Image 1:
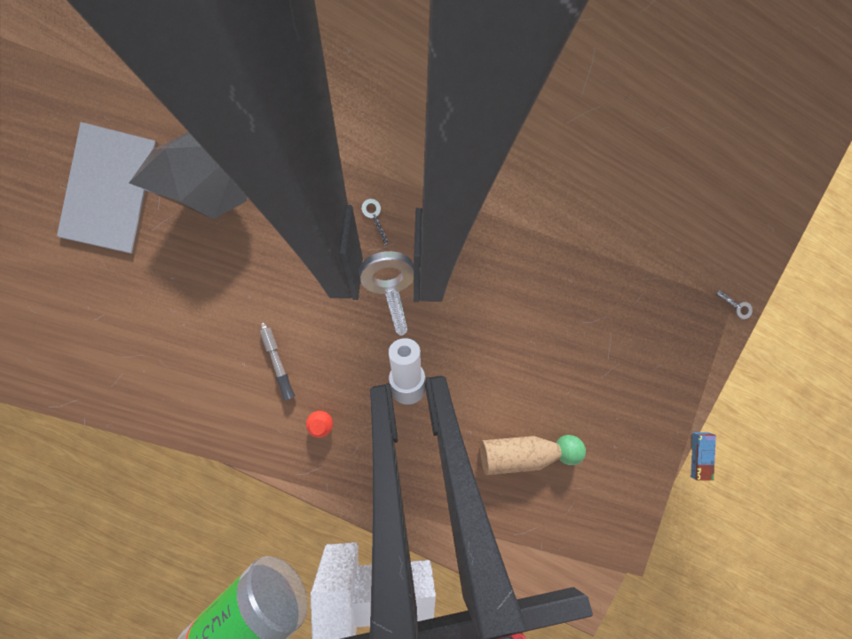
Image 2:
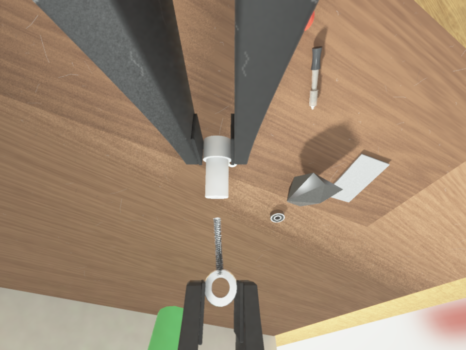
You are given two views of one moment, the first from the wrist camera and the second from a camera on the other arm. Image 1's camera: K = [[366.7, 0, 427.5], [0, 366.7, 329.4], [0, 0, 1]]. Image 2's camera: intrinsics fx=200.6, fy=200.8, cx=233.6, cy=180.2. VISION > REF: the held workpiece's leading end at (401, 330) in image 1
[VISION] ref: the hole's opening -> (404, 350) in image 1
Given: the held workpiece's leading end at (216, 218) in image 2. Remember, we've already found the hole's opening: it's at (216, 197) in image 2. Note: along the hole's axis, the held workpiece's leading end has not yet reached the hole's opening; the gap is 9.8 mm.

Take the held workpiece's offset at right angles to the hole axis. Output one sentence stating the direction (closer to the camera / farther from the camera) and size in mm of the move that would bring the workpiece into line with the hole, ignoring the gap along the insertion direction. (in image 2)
Move it 2 mm closer to the camera.
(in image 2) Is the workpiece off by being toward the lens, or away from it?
Away from the lens, 2 mm.
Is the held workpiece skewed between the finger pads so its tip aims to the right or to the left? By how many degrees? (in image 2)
6° left
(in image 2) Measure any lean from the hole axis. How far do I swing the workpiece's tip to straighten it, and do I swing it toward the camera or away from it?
7°, toward the camera
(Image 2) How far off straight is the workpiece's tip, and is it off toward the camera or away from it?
7°, away from the camera
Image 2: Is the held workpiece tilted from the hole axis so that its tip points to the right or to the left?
Left
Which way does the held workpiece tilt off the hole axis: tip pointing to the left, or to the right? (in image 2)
Left
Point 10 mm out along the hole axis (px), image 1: (402, 334)
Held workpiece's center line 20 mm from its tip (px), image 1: (393, 297)
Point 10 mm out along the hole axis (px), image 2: (216, 218)
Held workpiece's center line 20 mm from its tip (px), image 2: (219, 261)
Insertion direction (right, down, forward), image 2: [0.00, -0.98, 0.17]
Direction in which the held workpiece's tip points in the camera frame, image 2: [-0.08, -0.96, 0.28]
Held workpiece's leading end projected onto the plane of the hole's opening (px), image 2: (217, 198)
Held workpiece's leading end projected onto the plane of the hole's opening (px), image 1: (403, 346)
